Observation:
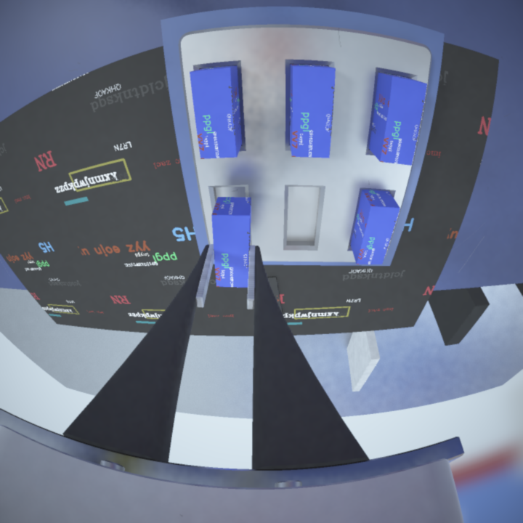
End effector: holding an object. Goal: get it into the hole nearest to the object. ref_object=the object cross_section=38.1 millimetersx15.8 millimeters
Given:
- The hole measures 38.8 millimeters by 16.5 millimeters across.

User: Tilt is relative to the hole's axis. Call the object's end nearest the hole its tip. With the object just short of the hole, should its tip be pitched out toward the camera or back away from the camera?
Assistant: Out toward the camera
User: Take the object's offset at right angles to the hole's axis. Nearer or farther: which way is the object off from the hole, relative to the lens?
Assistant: Nearer
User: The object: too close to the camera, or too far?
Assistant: Too close
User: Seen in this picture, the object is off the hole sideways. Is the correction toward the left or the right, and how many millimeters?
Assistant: Toward the left, 3 mm
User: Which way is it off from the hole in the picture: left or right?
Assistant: Right
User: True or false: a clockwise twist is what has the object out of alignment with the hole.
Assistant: True
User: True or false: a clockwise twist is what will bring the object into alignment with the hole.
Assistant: False
